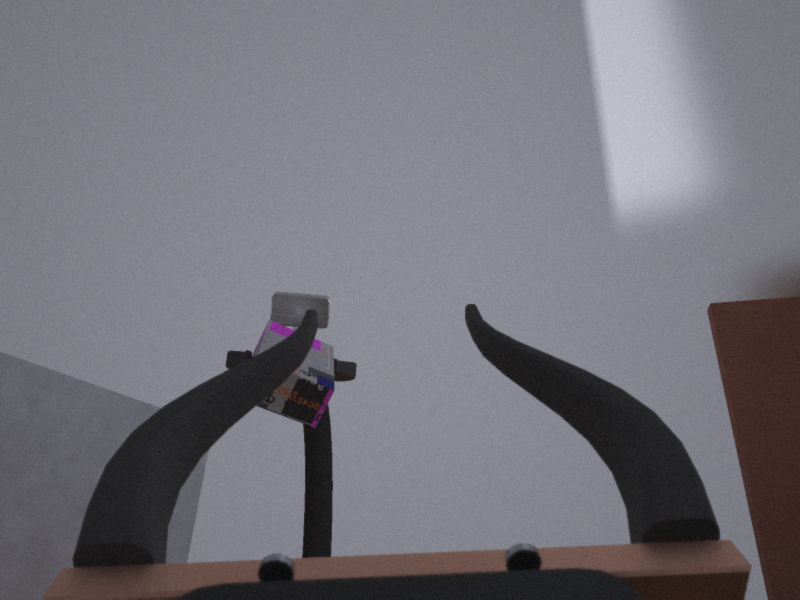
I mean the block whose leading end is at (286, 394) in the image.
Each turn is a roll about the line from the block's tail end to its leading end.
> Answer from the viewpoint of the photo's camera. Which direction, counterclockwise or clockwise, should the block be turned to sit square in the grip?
counterclockwise
